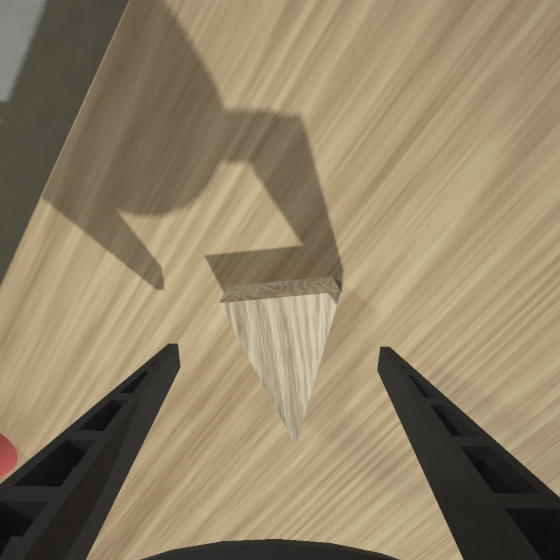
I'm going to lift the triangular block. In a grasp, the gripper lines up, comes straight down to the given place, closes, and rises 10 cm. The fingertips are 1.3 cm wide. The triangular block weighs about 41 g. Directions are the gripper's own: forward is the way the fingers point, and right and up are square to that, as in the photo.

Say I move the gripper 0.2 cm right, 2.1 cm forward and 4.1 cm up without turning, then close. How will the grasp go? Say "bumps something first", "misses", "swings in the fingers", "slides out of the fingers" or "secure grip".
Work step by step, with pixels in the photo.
Open fingertips: (189, 260) and (378, 262)
Their height above the table: 1.6 cm
Way in: clear.
Between the pads: nothing. They close 0.6 cm to the side of it.
Answer: misses
